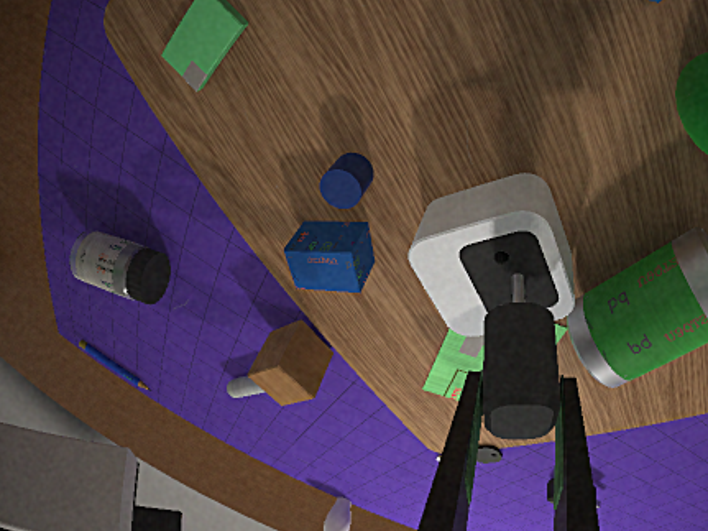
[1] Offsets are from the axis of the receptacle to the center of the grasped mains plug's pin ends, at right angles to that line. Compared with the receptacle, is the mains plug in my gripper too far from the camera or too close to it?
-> It's too far from the camera.
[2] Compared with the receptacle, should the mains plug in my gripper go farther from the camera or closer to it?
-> It should go closer to the camera.
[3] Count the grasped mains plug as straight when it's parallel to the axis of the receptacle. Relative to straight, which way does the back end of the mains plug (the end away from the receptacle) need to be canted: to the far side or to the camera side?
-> Camera side
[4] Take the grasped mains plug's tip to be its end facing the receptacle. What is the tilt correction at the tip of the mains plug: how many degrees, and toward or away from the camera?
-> 11° away from the camera
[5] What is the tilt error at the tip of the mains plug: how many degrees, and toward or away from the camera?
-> 11° toward the camera
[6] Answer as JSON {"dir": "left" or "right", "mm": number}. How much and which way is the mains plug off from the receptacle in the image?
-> {"dir": "right", "mm": 3}
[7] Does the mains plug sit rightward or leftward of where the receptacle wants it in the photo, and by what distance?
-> Rightward, 3 mm
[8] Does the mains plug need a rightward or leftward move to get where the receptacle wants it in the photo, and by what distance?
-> Leftward, 3 mm
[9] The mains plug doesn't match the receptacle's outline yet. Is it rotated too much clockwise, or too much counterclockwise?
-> It's rotated too much clockwise.
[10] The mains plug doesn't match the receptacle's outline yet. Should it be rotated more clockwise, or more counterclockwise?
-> It should be rotated more counterclockwise.
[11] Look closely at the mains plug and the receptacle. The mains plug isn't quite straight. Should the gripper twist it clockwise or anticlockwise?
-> anticlockwise
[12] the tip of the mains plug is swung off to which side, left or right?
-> left
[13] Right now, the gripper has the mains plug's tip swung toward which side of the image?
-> Left
